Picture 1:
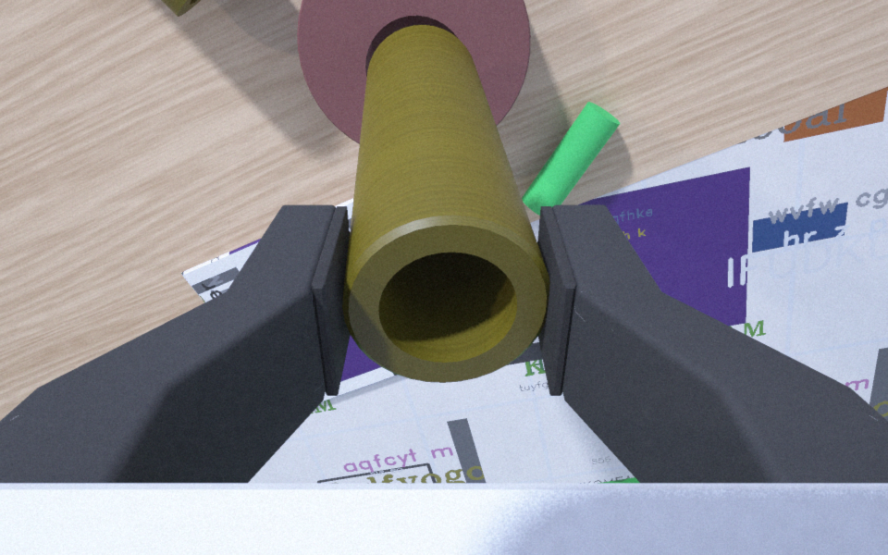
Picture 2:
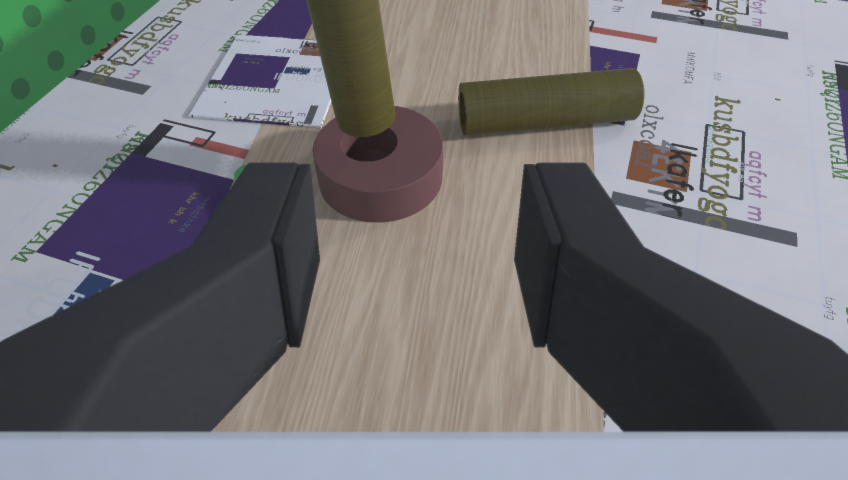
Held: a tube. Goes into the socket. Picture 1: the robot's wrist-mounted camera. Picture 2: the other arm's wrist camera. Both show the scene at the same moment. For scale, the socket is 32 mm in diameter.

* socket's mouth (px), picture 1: (416, 69)
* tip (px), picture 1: (422, 82)
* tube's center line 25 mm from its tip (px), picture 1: (425, 113)
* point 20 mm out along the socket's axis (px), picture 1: (414, 88)
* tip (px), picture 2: (365, 116)
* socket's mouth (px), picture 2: (368, 142)
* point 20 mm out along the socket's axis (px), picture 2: (365, 113)
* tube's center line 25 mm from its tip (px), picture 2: (358, 77)
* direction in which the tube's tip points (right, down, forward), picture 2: [0.09, 0.62, 0.78]
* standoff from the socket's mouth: 20.0 mm
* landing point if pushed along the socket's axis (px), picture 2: (368, 145)
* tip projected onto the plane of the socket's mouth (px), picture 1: (424, 64)
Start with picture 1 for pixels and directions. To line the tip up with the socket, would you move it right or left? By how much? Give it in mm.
2.4 mm left
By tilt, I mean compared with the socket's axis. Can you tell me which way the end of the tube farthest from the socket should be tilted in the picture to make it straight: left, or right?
Left
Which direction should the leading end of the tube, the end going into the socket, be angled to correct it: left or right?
right
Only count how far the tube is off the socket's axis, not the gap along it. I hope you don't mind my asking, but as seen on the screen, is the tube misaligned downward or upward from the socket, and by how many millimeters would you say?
Upward, 1.6 mm
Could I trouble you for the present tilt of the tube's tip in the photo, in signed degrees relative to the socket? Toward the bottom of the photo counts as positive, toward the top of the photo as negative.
-2°
